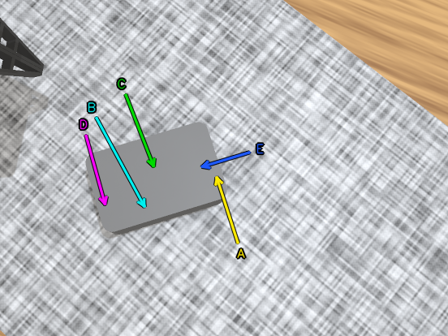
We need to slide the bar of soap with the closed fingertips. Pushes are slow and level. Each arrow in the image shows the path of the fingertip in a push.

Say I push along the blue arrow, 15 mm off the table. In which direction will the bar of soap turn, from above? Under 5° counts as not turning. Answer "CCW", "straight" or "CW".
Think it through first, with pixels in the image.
The push goes from (249, 152) to (202, 166).
In the image, it goes mostly left.
The center of mass is at (157, 179).
The push's line passes through the center of mass.
Pushing left, through the center of mass, slides it with almost no turn.
Answer: straight
